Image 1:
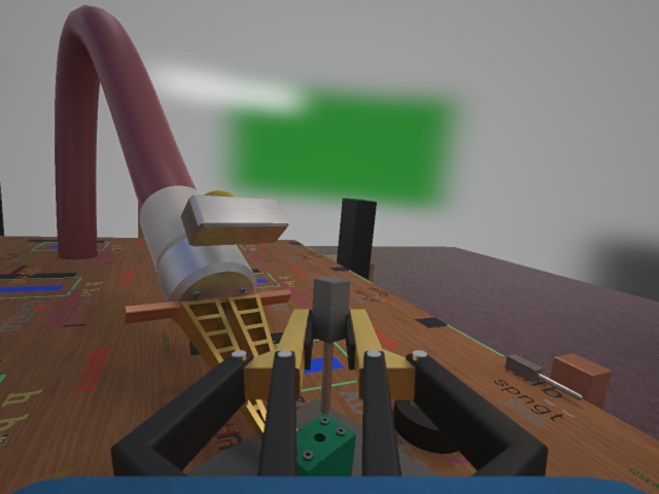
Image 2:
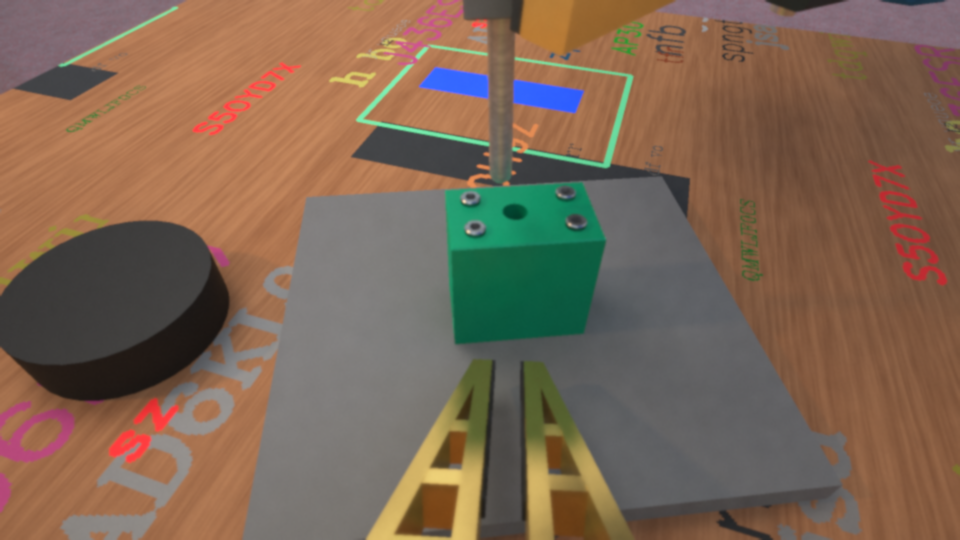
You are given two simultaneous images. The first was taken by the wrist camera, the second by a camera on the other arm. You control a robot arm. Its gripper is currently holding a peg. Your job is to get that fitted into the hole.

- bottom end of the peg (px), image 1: (325, 413)
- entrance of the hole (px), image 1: (319, 437)
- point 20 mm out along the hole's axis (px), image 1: (323, 398)
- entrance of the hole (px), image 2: (515, 211)
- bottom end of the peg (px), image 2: (500, 180)
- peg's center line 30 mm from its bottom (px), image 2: (501, 40)
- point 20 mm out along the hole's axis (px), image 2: (521, 131)
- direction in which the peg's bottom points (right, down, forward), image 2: [0.03, 0.63, 0.78]
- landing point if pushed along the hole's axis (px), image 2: (499, 216)
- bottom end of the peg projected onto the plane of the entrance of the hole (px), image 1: (323, 432)

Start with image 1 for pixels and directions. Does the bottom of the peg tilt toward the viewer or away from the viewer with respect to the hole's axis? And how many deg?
toward, 5 degrees

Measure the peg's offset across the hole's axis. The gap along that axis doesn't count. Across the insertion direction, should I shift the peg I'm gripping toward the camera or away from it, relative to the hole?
I should shift it toward the camera.

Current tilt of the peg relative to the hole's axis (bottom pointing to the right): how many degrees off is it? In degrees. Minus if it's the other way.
+2

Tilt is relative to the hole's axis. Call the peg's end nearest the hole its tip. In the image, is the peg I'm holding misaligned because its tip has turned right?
Yes

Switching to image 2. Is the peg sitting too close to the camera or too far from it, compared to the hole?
Too close
